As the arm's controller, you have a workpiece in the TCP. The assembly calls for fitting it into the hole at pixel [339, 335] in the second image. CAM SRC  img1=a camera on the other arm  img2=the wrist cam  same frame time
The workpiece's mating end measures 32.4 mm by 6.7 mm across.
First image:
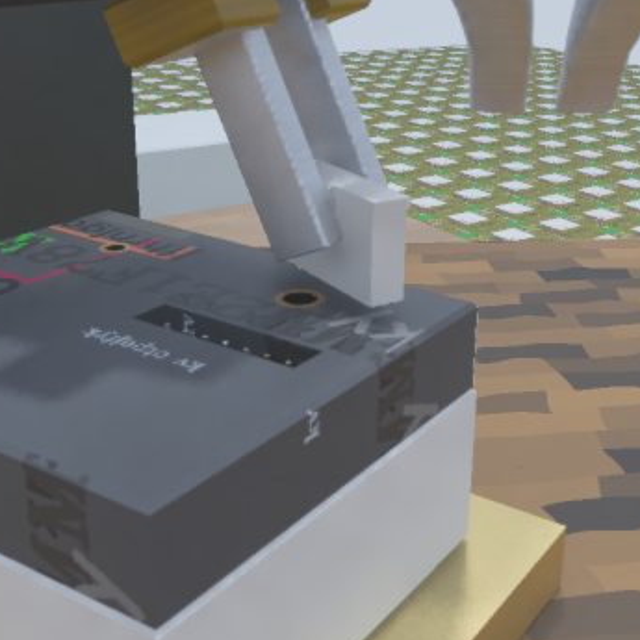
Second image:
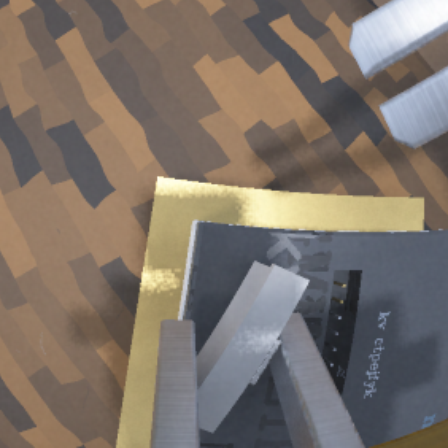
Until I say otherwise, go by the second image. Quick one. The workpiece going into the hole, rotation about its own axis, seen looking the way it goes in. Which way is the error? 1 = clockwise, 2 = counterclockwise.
1

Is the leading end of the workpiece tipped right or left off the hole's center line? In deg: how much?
0°

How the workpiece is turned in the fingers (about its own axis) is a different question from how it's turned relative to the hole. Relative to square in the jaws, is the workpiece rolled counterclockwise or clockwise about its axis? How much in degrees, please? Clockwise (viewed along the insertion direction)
30° clockwise

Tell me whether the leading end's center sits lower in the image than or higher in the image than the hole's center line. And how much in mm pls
6 mm higher

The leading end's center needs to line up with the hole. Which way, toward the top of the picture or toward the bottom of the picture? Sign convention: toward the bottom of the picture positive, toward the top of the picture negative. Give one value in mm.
6
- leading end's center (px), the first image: [335, 276]
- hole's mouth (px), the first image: [225, 334]
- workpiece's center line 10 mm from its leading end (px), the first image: [335, 223]
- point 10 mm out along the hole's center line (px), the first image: [223, 275]
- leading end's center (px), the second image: [231, 329]
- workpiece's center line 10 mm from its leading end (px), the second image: [237, 341]
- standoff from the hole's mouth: 2 mm
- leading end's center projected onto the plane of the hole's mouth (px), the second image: [230, 326]
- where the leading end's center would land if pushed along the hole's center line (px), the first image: [334, 288]
